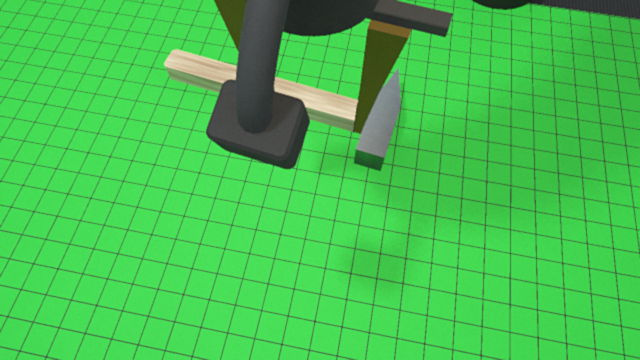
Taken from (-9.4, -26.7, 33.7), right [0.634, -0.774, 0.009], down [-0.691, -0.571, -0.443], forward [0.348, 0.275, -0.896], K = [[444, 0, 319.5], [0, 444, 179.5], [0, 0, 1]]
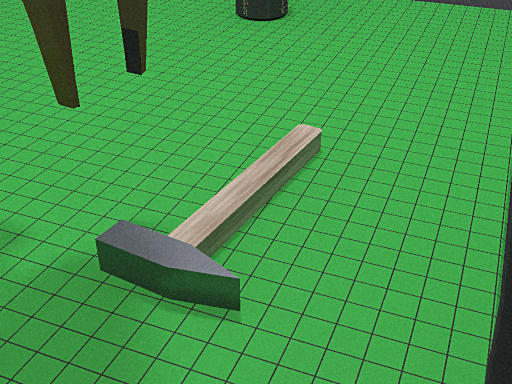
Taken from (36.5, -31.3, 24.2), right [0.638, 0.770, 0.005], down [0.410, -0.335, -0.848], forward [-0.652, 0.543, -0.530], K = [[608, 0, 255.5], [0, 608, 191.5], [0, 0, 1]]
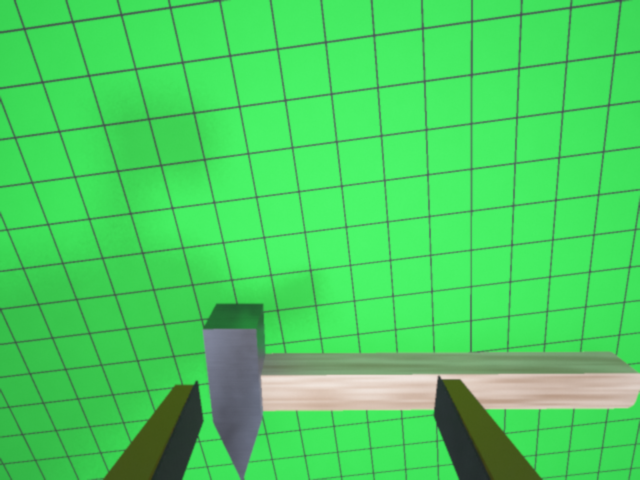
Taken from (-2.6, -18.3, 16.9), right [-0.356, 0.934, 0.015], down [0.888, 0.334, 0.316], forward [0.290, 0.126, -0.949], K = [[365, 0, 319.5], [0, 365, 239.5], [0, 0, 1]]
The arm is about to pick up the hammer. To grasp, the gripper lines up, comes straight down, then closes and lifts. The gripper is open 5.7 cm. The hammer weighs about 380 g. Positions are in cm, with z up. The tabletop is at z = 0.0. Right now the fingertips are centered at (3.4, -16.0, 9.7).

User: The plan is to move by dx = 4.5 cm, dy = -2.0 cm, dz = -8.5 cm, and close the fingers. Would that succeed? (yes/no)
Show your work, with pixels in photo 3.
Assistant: Open fingertips: (189, 332) and (305, 329)
Their height above the table: 1.2 cm
Way in: clear.
The fingers overlap it by 1.2 cm from their tips.
Width at the pads: 2.5 cm
Once gripped, the pads press on it head-on.
Weight: about 380 g
Center of mass: (265, 380), 3.2 cm horizontally from the middle of where it's gripped
The pads can hold that.
Answer: yes

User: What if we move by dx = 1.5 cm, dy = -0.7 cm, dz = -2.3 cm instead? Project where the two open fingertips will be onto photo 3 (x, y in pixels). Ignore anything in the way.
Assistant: (187, 376) and (370, 372)

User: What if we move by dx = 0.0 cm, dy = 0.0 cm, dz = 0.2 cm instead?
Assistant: (198, 408) and (438, 403)

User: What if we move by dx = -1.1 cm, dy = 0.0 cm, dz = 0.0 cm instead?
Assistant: (214, 364) and (457, 360)

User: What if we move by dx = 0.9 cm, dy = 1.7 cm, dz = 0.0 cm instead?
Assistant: (256, 447) and (477, 442)
